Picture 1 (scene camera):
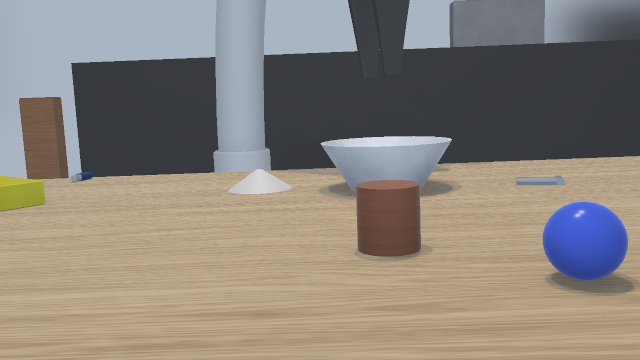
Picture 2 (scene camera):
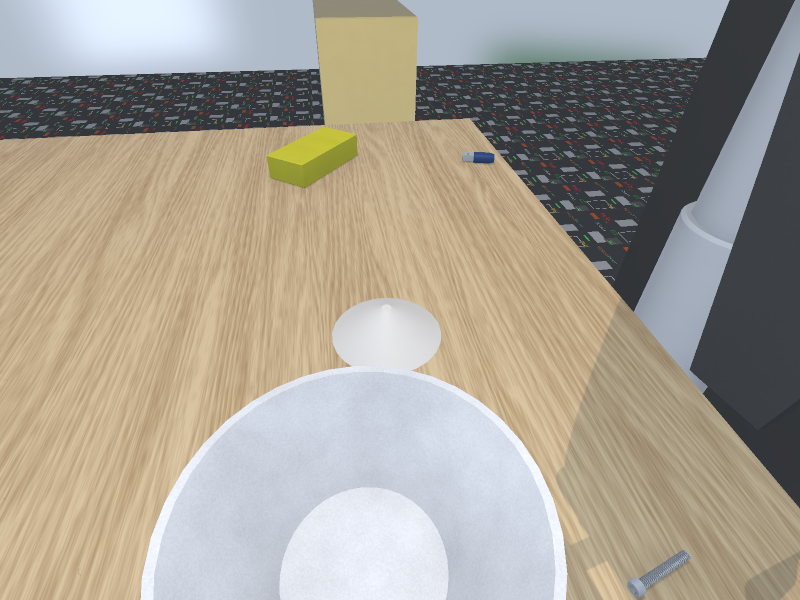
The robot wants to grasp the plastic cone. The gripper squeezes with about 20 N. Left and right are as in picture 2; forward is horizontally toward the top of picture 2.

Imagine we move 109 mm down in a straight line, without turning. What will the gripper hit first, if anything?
Nothing
